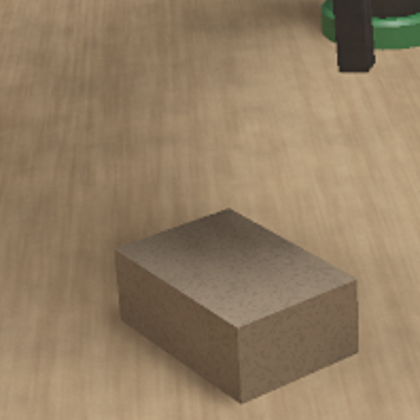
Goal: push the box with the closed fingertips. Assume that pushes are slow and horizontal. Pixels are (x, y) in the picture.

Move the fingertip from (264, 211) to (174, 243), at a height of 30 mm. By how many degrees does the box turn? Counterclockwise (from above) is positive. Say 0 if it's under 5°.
29
